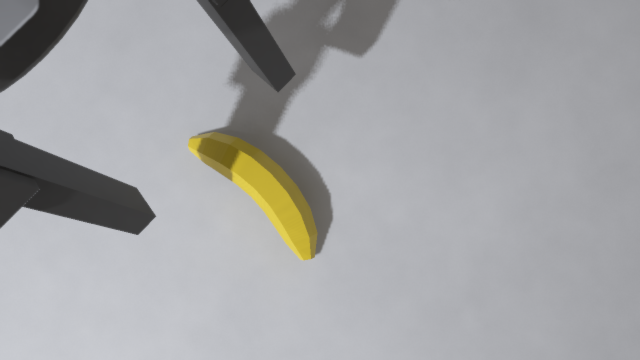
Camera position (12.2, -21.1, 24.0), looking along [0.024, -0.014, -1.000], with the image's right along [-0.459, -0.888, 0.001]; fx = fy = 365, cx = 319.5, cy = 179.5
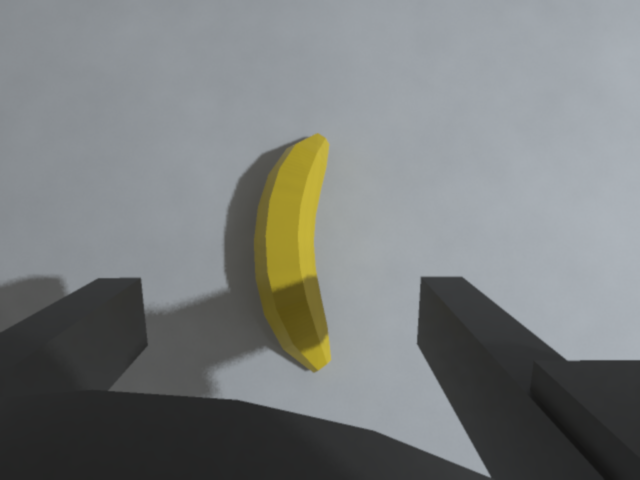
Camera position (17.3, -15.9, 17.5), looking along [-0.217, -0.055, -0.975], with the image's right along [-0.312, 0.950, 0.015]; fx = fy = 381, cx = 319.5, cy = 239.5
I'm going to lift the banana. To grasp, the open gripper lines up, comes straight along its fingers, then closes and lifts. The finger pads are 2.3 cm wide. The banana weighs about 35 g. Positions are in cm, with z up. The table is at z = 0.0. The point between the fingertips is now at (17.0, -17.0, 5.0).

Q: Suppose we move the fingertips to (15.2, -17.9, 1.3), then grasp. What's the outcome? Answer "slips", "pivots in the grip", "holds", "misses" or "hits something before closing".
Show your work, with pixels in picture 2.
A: Open fingertips: (183, 266) and (386, 266)
Their height above the table: 1.3 cm
Way in: clear.
The fingers overlap it by 1.5 cm from their tips.
Width at the pads: 2.6 cm
Once gripped, the pads press on it about 20° from head-on.
Weight: about 35 g
Center of mass: (292, 242)
The pads can hold that.
Answer: holds

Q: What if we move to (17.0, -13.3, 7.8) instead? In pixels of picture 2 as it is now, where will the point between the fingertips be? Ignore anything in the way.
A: (418, 353)

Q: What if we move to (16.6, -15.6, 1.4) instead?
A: (325, 315)

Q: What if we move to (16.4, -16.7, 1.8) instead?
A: (301, 300)
